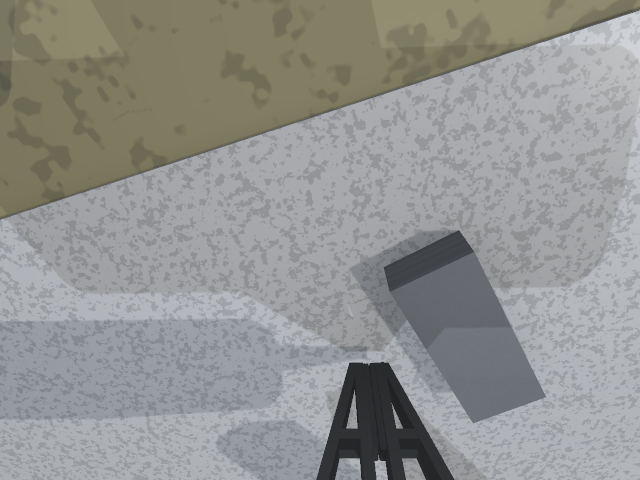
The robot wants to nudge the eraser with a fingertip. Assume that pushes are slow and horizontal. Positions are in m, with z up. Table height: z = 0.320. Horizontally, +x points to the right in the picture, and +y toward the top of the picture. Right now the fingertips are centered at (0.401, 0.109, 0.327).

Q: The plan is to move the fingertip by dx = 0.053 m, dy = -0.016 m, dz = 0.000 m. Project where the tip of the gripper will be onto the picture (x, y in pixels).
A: (538, 408)

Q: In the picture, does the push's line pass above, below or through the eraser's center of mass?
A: Below it

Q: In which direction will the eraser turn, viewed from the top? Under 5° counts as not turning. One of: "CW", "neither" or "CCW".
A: CCW

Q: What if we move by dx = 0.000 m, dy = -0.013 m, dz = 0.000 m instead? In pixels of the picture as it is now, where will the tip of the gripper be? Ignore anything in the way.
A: (365, 398)

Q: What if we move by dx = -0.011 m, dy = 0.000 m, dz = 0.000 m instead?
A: (329, 367)
